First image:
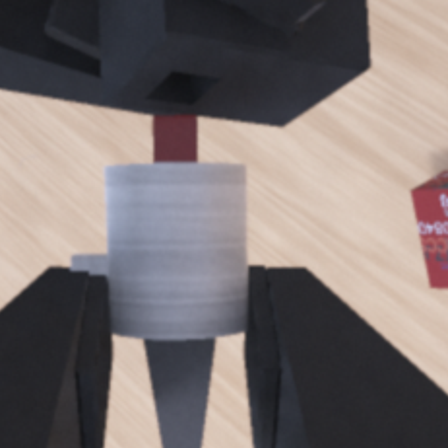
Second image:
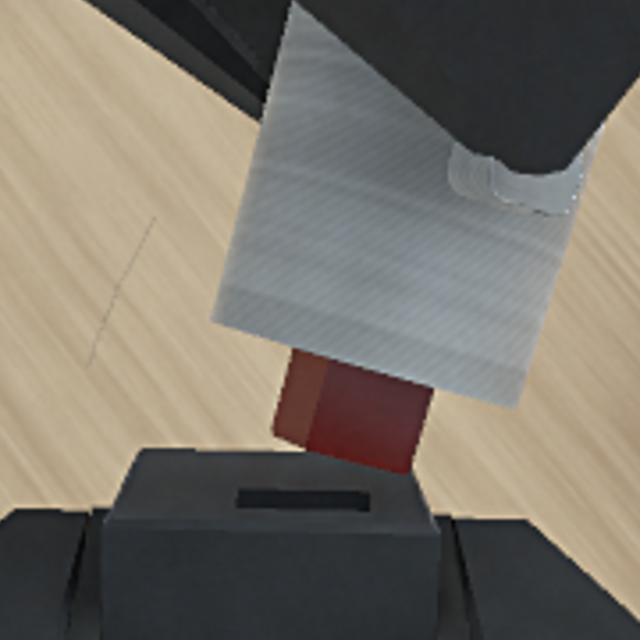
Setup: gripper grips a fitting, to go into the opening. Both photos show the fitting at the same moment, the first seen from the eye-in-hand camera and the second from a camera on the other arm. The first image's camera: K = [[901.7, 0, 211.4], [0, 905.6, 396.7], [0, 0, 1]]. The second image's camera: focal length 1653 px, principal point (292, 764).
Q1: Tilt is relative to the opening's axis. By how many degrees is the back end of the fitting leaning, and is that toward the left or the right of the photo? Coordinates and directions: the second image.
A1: 14°, toward the right.

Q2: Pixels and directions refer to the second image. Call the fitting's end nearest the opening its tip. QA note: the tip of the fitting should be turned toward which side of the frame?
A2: Right

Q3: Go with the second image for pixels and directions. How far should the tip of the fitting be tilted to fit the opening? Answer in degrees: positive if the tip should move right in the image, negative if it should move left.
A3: +14°

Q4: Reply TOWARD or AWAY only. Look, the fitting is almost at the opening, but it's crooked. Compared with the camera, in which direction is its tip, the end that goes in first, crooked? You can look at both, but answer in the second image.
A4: TOWARD

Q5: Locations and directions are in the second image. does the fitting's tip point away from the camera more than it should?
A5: no

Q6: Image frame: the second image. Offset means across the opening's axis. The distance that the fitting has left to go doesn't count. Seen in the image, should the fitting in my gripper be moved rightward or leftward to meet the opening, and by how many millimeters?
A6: Leftward, 2.0 mm
